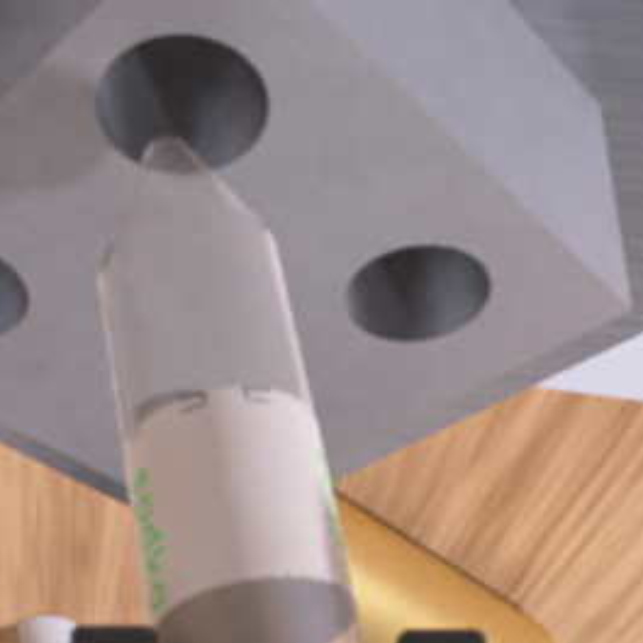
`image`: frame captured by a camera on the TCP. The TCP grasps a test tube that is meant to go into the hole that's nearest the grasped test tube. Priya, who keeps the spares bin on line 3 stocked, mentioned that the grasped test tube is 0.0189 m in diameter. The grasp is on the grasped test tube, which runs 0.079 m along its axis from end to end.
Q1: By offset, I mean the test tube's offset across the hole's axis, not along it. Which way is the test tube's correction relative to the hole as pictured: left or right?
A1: Right

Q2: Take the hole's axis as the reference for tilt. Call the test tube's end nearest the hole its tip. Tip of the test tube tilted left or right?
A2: Left

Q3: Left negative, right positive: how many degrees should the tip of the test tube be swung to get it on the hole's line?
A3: 9.1°

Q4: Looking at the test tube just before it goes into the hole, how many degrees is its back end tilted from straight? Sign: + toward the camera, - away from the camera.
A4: +1.5°

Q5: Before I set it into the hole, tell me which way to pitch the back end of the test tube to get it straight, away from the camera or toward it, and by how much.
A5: Away from the camera by 1.5°

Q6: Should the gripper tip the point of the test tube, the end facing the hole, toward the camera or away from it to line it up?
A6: Toward the camera
